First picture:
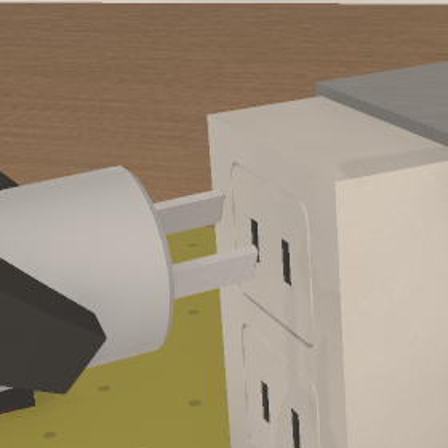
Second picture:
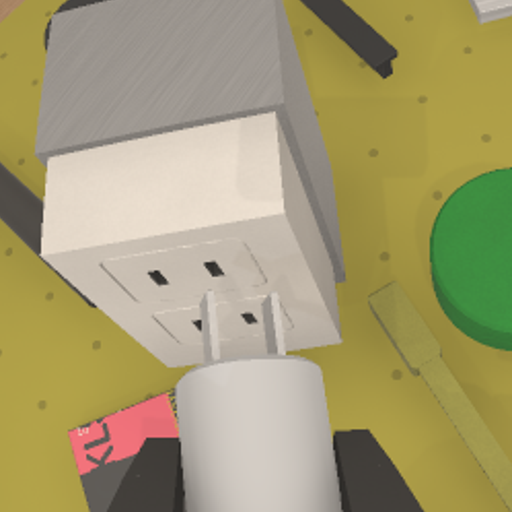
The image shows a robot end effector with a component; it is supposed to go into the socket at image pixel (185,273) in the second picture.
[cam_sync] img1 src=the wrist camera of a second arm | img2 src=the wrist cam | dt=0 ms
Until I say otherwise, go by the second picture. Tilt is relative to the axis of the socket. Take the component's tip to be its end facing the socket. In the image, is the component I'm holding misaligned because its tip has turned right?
No
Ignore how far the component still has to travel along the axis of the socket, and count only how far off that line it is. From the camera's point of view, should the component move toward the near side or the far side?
Toward the far side.
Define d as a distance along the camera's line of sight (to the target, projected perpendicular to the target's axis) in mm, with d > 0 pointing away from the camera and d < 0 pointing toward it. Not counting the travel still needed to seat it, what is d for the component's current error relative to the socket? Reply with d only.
-13
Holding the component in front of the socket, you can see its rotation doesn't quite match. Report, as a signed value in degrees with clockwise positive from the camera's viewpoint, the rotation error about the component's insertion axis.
+29.2 degrees
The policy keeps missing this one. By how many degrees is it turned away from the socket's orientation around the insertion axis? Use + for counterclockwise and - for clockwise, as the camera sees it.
-29.2°
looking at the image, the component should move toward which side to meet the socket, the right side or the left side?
the left side
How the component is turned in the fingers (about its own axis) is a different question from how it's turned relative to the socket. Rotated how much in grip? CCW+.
-16.0°
